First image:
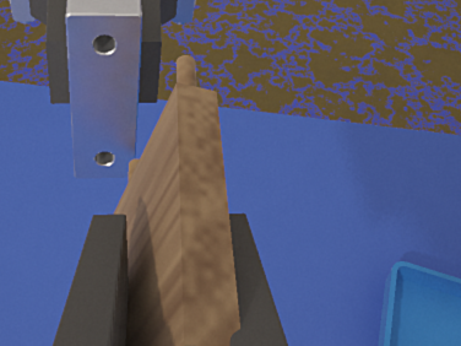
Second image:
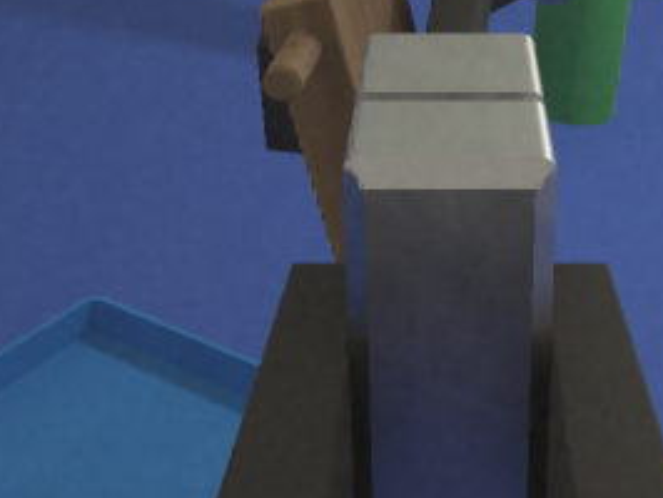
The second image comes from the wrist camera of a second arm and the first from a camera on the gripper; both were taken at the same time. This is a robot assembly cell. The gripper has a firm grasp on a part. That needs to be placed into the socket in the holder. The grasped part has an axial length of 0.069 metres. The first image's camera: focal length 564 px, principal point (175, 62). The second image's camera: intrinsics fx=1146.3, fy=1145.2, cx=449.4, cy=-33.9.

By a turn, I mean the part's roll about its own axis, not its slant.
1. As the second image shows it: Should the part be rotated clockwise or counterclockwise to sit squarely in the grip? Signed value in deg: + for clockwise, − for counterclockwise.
+19
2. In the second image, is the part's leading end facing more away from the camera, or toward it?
Toward
